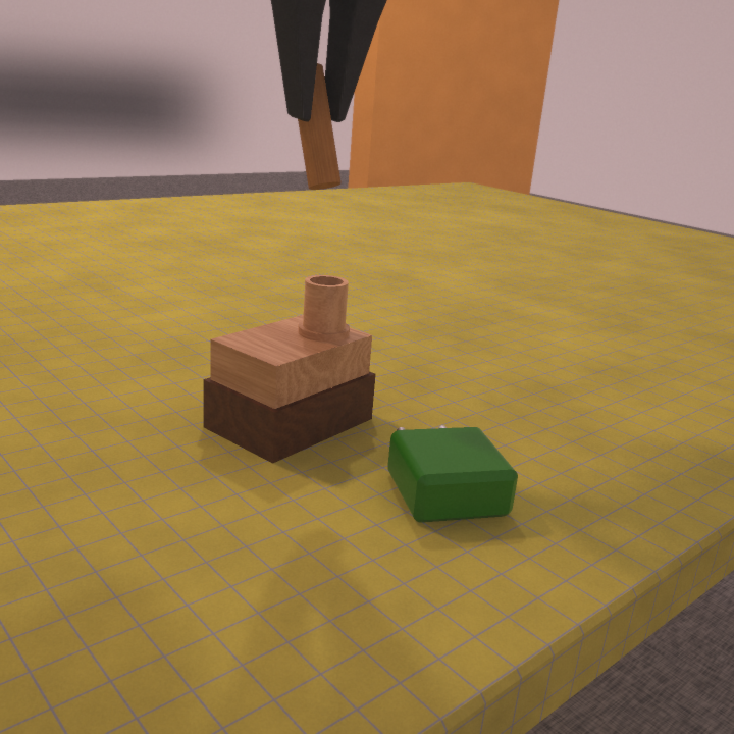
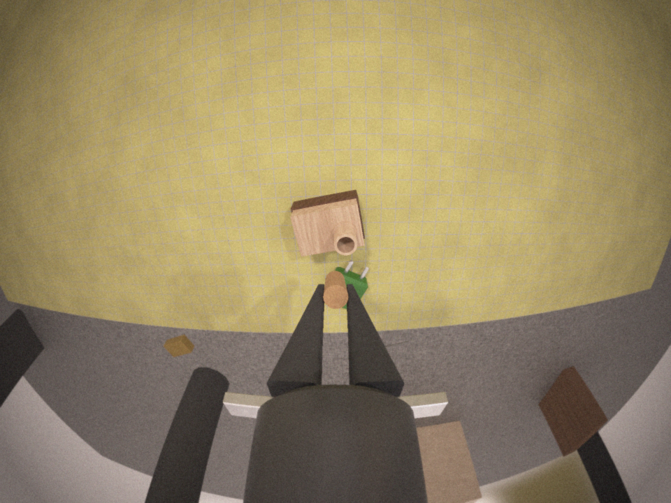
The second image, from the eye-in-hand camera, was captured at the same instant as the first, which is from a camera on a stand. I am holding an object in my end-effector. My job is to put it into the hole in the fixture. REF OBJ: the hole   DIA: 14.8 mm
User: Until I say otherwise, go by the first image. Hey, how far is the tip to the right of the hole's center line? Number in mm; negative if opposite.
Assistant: -3.1

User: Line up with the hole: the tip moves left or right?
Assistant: Right

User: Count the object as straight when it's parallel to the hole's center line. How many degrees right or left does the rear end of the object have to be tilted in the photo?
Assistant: 12° right.

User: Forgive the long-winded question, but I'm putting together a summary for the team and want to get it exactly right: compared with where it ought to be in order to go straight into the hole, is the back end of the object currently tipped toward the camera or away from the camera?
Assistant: Away

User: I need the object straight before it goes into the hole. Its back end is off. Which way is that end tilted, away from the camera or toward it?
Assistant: Away from the camera.

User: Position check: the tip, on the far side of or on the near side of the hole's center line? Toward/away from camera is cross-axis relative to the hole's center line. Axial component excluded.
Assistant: Near side

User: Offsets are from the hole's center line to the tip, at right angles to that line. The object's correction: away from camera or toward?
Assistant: Away from the camera.
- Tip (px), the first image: [324, 185]
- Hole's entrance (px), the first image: [326, 280]
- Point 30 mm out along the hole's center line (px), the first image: [330, 212]
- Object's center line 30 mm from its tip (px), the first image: [313, 111]
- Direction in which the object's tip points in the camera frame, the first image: [0.15, 0.99, 0.07]
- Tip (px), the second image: [334, 280]
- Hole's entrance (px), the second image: [345, 245]
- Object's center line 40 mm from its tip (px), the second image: [335, 293]
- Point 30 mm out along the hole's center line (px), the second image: [347, 262]
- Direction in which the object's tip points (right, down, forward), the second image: [-0.01, -0.09, 1.00]
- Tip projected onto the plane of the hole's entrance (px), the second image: [334, 252]
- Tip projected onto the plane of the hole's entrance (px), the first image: [319, 287]
